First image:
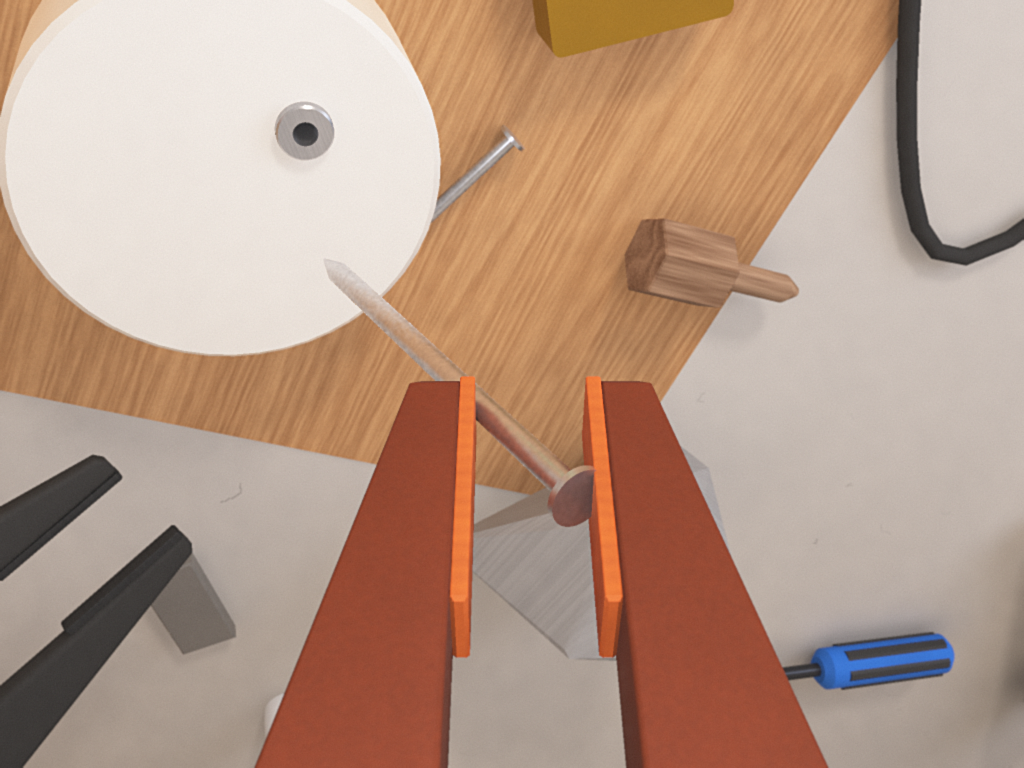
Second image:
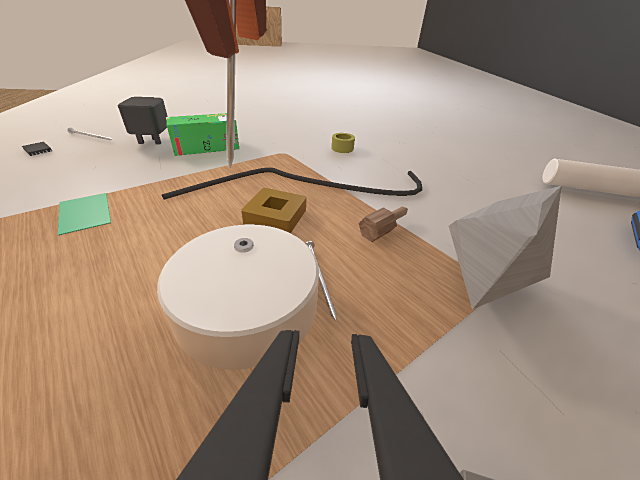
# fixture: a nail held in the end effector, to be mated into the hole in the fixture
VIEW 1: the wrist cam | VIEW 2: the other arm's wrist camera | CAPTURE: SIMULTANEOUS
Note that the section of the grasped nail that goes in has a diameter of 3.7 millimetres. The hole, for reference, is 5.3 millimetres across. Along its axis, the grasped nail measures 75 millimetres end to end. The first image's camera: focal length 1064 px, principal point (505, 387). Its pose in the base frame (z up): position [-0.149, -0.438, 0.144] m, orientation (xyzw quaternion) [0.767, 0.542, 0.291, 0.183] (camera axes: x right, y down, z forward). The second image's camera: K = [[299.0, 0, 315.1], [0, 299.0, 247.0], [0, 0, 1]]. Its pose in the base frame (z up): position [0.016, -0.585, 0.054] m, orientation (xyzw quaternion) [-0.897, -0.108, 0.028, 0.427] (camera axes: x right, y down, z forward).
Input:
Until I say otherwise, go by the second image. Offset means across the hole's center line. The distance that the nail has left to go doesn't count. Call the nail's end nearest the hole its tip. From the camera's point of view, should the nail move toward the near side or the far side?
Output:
Toward the far side.
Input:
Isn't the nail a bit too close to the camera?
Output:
Yes
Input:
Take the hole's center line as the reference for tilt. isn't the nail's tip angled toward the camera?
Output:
yes
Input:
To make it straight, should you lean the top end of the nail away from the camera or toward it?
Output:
toward
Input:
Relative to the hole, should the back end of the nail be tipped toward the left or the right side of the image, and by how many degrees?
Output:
Toward the left side, 9 degrees
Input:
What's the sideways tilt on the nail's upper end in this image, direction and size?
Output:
Right, 9°
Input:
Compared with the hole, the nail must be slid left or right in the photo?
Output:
Right
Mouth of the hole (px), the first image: (305, 134)
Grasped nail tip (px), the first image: (324, 259)
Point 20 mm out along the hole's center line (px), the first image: (316, 177)
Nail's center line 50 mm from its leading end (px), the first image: (474, 399)
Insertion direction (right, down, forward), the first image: [-0.25, -0.60, 0.76]
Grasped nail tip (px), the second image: (230, 168)
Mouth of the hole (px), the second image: (243, 243)
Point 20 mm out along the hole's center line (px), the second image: (239, 216)
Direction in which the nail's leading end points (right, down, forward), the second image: [-0.12, 0.92, 0.37]
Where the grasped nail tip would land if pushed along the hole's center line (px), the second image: (241, 245)
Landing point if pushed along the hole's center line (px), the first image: (295, 135)
